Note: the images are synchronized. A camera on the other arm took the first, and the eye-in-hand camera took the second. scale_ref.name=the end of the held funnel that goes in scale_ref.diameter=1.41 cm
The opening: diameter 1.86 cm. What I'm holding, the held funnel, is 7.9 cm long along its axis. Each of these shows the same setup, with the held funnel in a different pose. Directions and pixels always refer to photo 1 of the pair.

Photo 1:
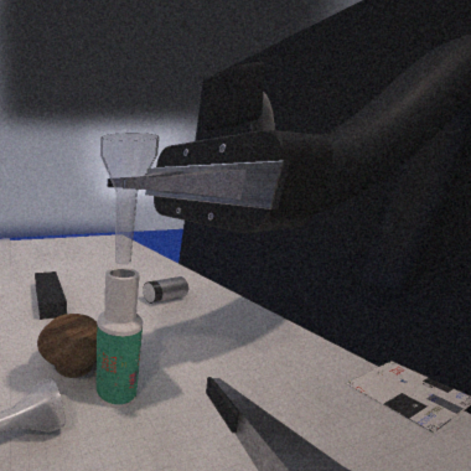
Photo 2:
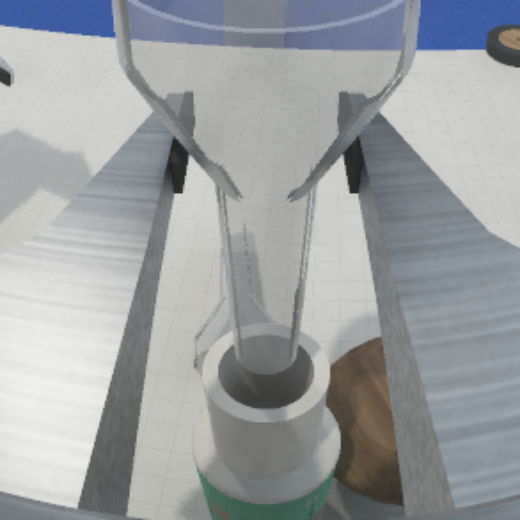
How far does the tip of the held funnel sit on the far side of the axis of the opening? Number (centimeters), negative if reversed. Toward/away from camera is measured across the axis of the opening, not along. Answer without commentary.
0.00
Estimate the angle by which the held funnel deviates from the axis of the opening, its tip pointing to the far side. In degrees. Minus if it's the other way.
0
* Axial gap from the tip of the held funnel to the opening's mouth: 0.85 cm

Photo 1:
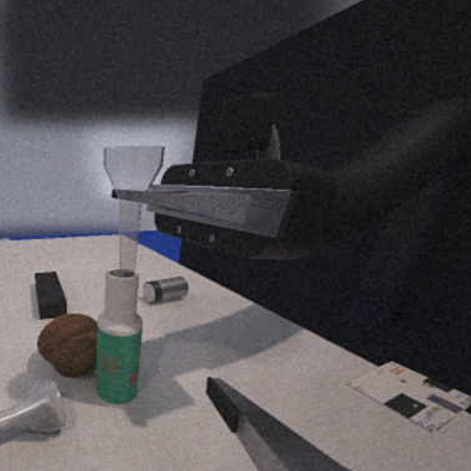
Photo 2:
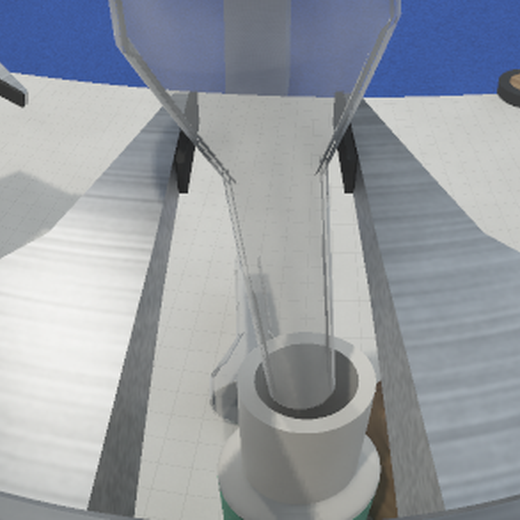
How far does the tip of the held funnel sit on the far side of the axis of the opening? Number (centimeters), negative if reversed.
0.07
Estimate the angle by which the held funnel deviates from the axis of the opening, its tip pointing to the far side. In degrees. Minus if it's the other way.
7
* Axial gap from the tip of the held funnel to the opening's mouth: 0.31 cm

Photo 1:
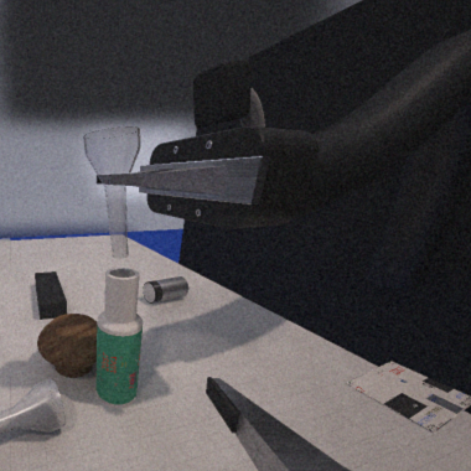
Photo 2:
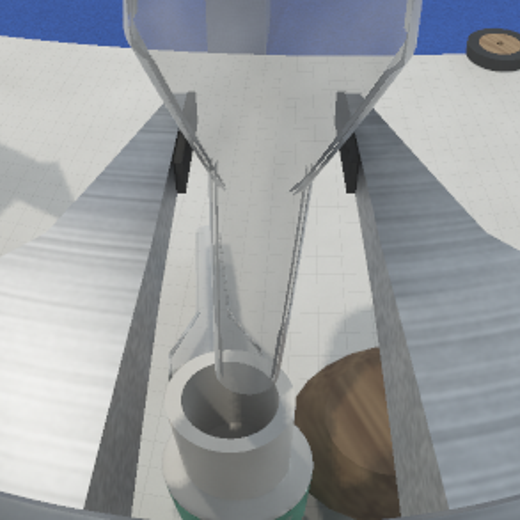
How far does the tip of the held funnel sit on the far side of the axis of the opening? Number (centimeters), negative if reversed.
0.29
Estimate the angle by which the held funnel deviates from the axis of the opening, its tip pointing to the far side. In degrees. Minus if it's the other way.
0
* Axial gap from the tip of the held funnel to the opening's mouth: 1.18 cm

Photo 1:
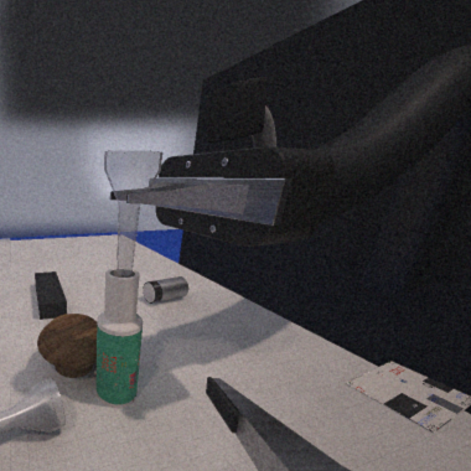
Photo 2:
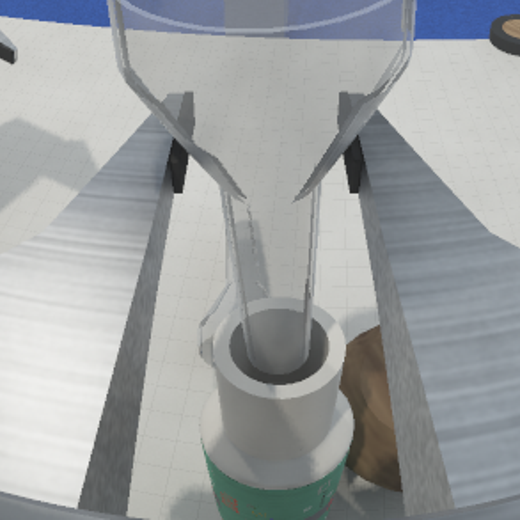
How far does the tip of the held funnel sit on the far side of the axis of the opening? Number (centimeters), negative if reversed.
0.05
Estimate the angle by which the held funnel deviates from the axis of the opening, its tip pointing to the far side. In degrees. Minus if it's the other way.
2
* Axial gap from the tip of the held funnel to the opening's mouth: 0.04 cm

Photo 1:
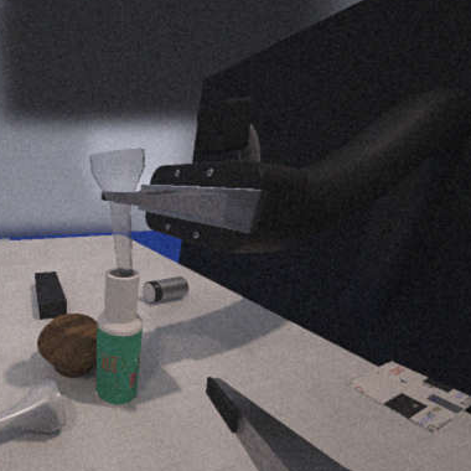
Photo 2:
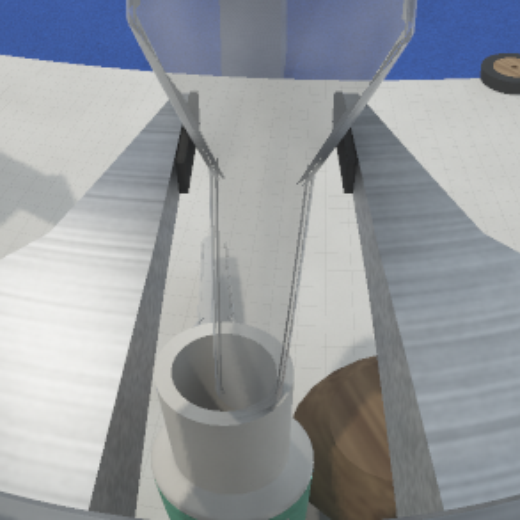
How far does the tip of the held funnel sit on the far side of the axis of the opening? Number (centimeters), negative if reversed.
0.61
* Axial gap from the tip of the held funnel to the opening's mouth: 0.10 cm
